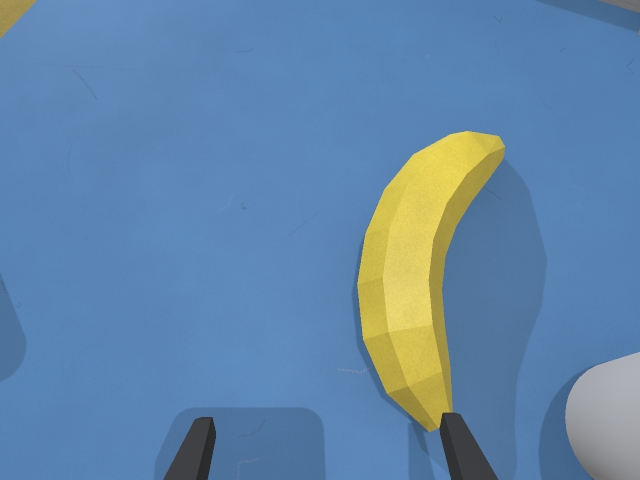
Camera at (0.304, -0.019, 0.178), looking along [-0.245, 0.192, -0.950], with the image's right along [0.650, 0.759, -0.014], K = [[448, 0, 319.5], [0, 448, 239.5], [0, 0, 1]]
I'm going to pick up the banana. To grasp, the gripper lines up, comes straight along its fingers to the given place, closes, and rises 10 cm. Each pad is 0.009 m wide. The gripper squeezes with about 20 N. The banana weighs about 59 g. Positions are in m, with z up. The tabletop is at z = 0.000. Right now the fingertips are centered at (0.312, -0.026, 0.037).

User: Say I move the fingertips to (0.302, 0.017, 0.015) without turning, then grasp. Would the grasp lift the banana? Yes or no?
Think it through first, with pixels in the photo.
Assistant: Open fingertips: (309, 315) and (491, 311)
Their height above the table: 0.015 m
Way in: clear.
The fingers overlap it by 0.019 m from their tips.
Width at the pads: 0.029 m
Once gripped, the pads press on it head-on.
Weight: about 59 g
Center of mass: (421, 250)
The pads can hold that.
Answer: Yes
